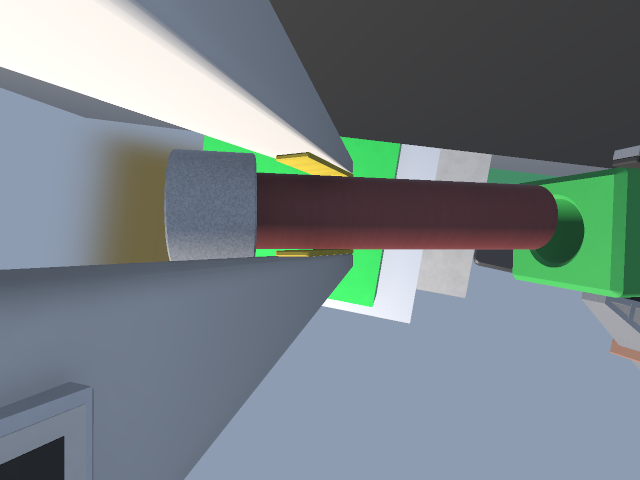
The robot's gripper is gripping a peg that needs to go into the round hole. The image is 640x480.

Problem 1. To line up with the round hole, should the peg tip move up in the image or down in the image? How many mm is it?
down, 4.6 mm
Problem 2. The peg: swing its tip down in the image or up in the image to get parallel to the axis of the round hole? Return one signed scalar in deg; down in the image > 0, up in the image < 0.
0
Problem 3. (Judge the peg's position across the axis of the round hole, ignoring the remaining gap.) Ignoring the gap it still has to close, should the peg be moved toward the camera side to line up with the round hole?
No
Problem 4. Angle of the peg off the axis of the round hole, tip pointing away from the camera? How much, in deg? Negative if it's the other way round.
0
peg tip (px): (531, 217)
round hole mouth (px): (552, 231)
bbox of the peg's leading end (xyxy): [509, 185, 558, 249]
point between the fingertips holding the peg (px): (340, 214)
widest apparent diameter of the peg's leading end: 64 px
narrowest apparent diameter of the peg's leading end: 48 px
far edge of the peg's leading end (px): (509, 217)
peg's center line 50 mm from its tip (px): (394, 214)
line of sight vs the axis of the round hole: 46°
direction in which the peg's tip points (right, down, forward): [0.98, 0.01, 0.22]
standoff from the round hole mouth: 9.7 mm
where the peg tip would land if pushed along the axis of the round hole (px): (555, 217)
